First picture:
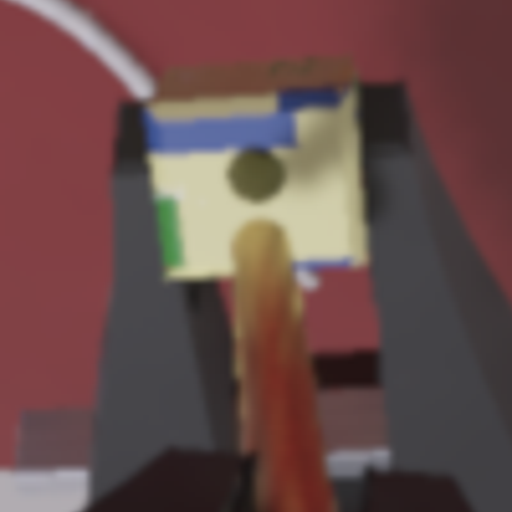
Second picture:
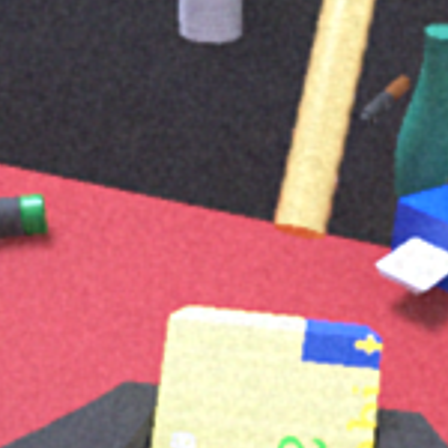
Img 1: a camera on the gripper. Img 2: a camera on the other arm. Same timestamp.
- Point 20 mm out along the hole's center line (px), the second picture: [300, 171]
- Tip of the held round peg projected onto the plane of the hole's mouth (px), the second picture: [288, 326]

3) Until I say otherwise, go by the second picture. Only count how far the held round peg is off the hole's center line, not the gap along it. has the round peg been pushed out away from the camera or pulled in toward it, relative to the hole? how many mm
pulled in toward the camera, 4.3 mm

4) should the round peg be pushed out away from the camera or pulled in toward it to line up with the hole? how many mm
pushed out away from the camera, 4.3 mm
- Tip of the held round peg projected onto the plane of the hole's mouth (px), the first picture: [268, 213]
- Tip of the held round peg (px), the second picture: [299, 231]

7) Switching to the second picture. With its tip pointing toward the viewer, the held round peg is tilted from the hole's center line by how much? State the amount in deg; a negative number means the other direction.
-4.6
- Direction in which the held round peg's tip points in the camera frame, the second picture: [-0.21, 0.97, -0.11]

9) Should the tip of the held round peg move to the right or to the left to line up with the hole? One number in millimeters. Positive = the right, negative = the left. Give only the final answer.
-0.7

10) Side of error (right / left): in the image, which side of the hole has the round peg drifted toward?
Right

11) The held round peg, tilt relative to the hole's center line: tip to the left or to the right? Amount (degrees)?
5.8 deg left
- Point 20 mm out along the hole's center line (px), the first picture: [241, 233]
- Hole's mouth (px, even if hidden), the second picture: [281, 332]
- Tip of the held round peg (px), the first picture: [261, 246]
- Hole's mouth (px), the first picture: [256, 175]
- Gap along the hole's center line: 11.1 mm

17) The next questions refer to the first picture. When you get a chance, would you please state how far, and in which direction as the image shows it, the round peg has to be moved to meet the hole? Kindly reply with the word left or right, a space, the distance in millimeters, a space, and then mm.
left 2.1 mm

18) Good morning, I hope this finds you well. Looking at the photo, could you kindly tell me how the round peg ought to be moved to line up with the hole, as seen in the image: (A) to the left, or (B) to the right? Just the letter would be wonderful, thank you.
A
